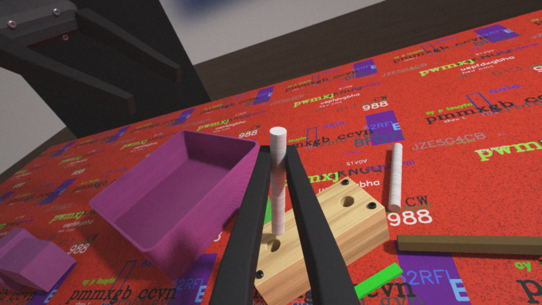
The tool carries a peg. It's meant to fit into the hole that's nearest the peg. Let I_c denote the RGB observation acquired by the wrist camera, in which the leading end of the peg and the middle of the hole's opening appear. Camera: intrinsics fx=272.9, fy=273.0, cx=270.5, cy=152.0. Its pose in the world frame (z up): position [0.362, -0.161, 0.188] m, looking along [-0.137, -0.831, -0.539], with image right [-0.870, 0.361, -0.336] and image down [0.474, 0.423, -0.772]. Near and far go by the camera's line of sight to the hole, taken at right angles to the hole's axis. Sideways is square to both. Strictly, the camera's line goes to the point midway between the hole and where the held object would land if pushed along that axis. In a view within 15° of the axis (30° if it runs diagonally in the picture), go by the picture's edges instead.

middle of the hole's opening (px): [272, 245]
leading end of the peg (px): [277, 230]
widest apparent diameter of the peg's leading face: 13 px
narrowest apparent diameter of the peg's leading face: 10 px
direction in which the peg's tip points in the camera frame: [0.01, 0.83, 0.56]
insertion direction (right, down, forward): [0.34, 0.77, 0.54]
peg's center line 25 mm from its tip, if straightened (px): [265, 206]
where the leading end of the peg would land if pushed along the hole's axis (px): [281, 237]
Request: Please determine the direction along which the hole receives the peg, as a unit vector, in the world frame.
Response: [0.00, 0.00, -1.00]
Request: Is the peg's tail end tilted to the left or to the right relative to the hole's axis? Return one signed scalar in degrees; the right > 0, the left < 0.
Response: 18
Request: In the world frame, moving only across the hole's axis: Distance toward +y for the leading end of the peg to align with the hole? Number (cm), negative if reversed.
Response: 0.16
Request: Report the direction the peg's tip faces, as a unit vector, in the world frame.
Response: [0.30, -0.11, -0.95]
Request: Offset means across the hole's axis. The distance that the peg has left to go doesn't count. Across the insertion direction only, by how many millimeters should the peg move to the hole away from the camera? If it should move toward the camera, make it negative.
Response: -1.6 mm
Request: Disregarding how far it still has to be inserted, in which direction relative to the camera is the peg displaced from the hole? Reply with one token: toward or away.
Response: away
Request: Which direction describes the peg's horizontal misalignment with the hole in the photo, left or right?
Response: Right
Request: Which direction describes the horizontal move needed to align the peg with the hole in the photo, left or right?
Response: Left
